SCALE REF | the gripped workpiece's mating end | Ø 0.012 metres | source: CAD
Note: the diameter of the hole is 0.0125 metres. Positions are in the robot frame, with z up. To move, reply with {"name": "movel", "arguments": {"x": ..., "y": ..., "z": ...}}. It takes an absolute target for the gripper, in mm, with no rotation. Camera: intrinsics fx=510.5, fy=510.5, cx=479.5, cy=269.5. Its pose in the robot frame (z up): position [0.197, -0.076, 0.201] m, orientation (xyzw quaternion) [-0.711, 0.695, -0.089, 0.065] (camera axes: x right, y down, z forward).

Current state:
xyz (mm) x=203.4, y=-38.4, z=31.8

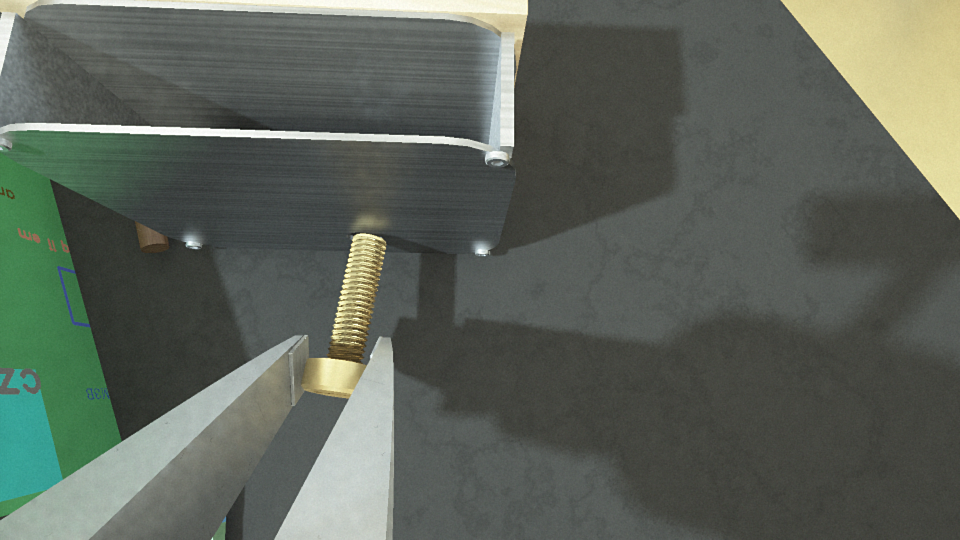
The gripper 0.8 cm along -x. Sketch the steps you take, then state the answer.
Now at x=203.4, y=-38.4, z=31.8
Move by x=-8.0, y=0.0, z=0.0
x: 203.4 - 8.0 = 195.4
y: -38.4 + 0.0 = -38.4
z: 31.8 + 0.0 = 31.8
Answer: {"name": "movel", "arguments": {"x": 195.4, "y": -38.4, "z": 31.8}}
